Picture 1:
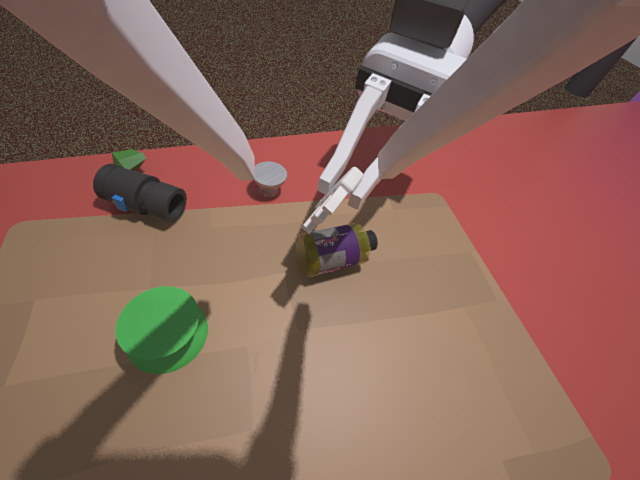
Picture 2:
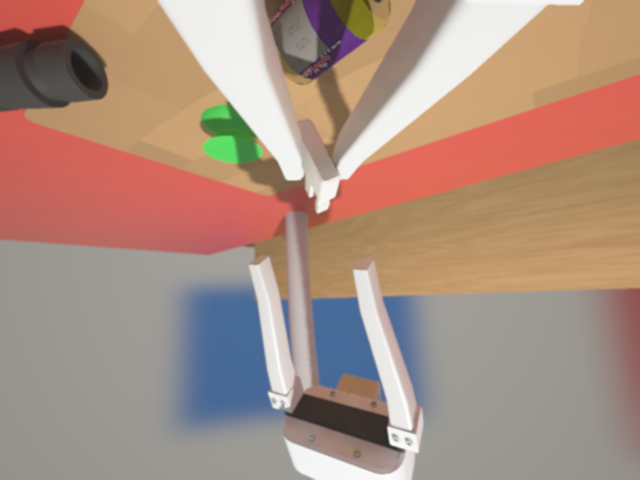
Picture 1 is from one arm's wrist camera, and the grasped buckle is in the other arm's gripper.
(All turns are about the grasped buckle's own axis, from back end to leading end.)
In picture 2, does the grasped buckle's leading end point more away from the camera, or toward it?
Away

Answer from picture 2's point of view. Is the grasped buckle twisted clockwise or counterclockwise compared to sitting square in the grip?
Counterclockwise

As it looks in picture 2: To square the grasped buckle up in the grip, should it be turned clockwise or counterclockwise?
Clockwise

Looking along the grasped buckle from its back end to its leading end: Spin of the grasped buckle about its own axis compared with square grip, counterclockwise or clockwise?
Counterclockwise
